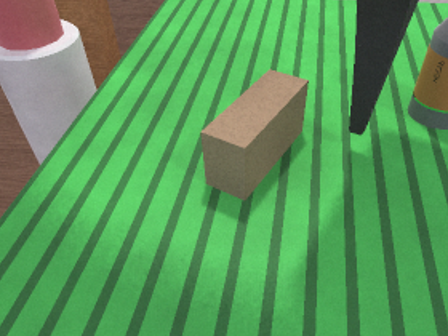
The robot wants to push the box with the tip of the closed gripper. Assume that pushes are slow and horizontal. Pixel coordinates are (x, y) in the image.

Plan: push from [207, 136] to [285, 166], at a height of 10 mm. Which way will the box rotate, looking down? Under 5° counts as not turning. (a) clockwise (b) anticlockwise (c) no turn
b
